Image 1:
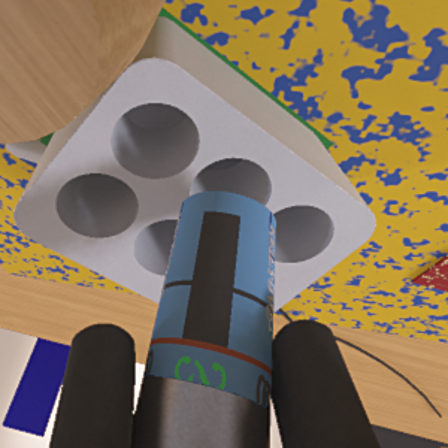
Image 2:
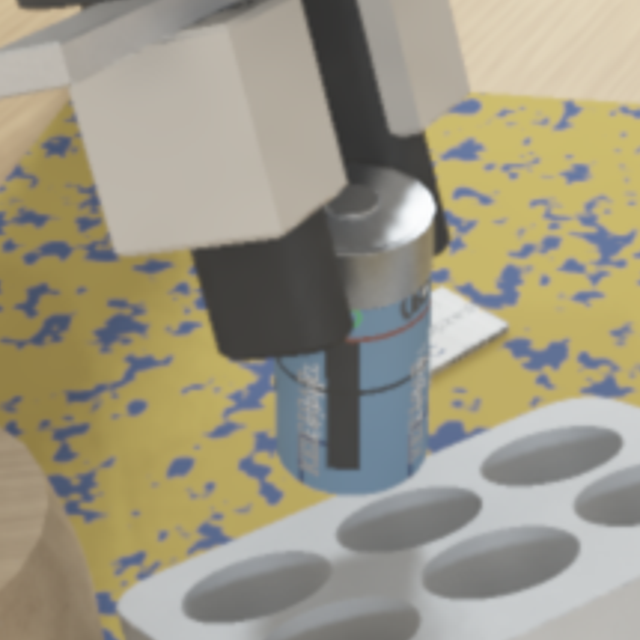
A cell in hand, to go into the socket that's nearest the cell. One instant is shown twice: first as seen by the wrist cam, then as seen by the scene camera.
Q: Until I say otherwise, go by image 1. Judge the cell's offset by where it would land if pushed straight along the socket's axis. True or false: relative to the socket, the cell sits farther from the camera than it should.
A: False

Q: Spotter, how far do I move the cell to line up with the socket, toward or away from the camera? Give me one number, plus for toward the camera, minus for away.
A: -6 mm

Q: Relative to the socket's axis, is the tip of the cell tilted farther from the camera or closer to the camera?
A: closer

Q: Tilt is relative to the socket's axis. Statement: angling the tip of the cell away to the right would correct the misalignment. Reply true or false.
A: false

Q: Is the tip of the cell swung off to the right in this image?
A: Yes.

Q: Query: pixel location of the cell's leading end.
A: (227,216)

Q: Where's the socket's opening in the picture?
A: (230,192)

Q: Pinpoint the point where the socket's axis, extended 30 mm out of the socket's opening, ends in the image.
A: (251,272)

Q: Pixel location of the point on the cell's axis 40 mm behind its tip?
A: (203,401)

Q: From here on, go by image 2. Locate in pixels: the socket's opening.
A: (408,518)

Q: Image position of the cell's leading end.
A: (352,446)

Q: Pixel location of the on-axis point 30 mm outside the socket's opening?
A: (367,359)

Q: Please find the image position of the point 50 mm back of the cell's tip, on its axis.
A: (351,206)

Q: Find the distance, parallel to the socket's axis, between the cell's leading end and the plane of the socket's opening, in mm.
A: 16 mm

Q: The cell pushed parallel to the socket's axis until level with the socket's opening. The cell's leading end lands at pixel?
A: (374,530)

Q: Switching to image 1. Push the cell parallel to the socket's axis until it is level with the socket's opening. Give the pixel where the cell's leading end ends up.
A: (219,179)
